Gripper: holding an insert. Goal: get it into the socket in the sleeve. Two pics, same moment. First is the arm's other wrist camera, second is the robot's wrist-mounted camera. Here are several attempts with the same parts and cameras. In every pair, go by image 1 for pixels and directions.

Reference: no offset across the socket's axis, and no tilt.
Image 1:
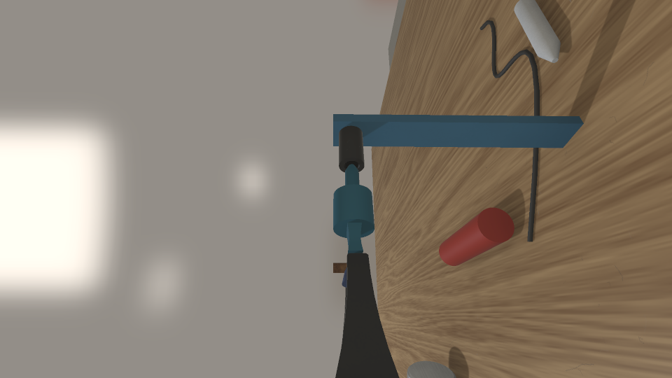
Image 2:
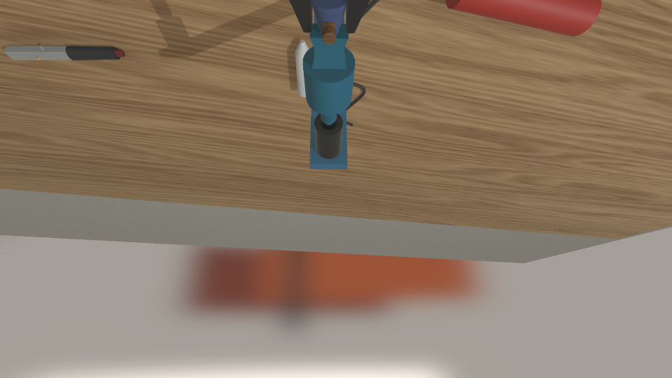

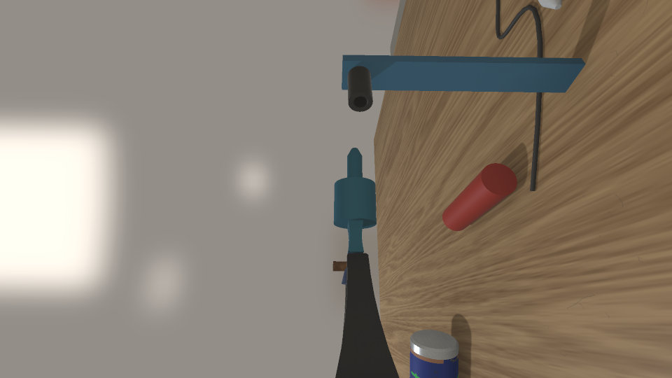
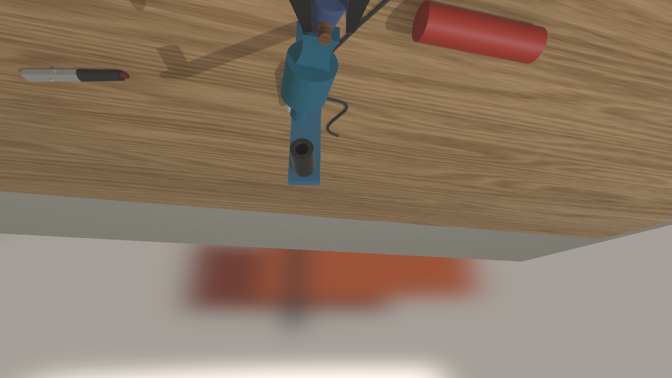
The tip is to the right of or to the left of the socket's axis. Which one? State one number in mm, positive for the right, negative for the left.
-3.7
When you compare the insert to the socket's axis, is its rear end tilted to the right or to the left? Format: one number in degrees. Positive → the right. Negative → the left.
-1.7

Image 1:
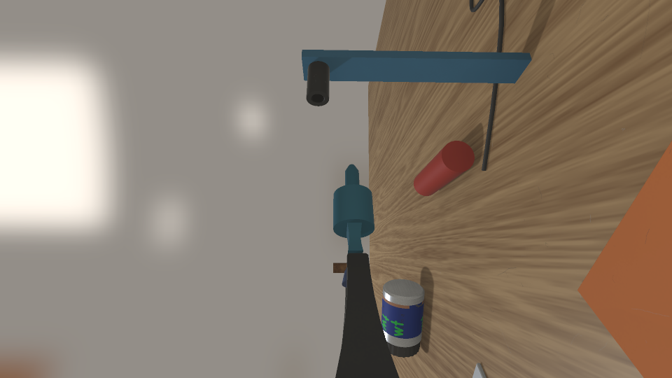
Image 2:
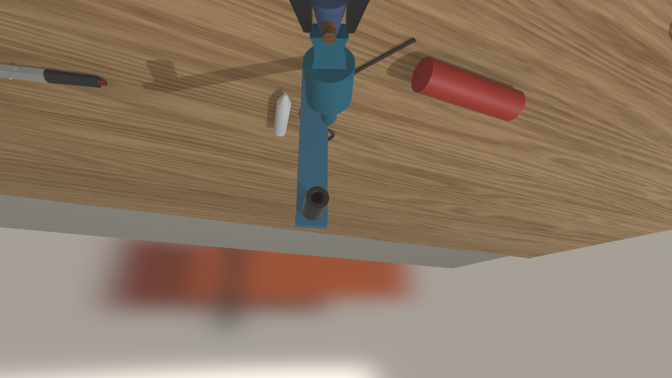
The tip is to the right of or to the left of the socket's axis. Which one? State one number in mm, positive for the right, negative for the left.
17.3

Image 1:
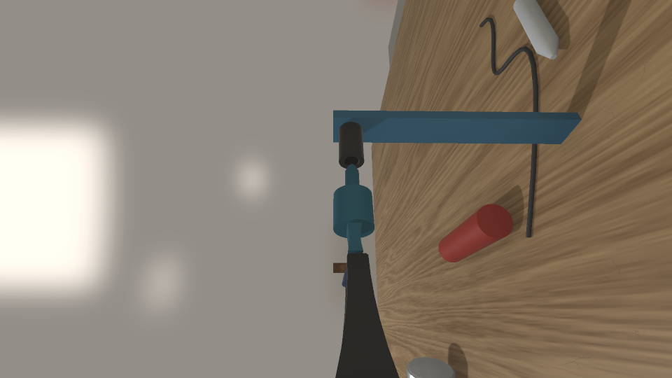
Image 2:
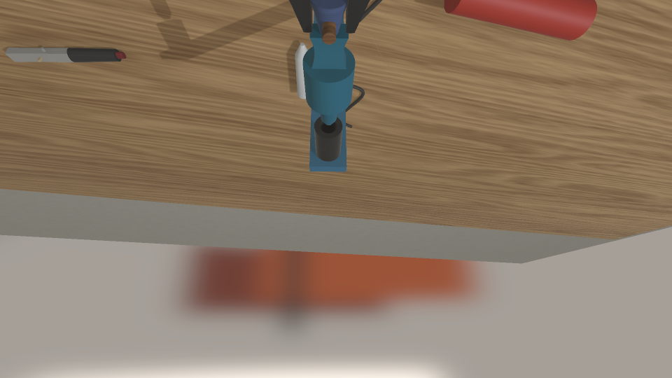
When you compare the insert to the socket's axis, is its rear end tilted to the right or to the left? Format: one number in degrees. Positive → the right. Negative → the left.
0.0

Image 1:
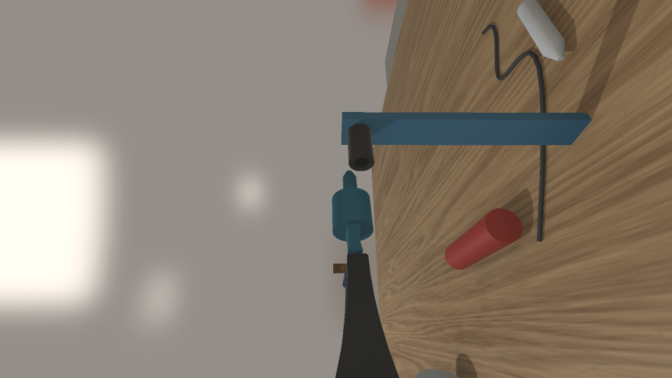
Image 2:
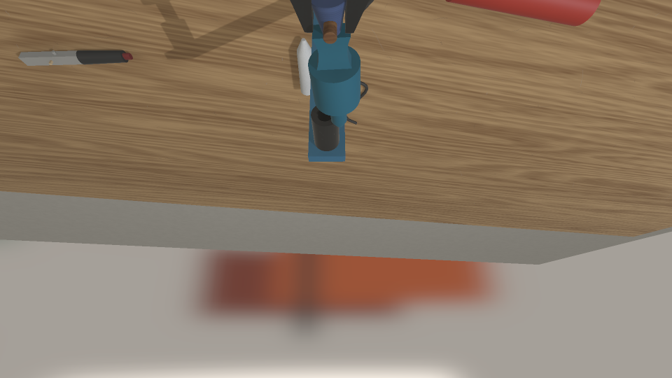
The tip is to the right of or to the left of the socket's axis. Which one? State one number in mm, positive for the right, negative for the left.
-6.1
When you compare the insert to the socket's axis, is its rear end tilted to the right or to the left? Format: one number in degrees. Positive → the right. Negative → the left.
1.0
